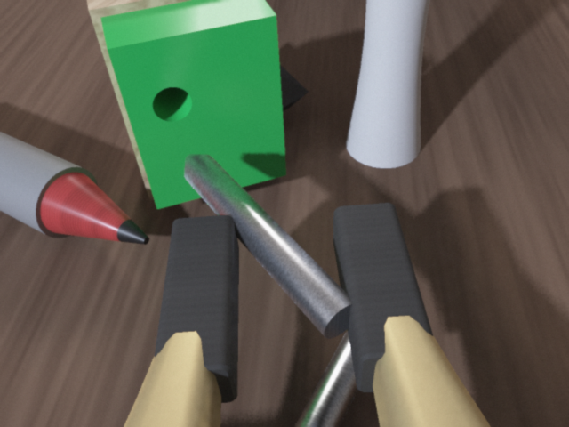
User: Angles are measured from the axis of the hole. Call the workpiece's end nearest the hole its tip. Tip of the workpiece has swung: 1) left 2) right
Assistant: 1
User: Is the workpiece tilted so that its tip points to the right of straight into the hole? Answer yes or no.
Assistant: no
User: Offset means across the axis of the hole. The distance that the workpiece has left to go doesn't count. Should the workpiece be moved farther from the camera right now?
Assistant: No
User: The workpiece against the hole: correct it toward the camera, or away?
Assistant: toward the camera
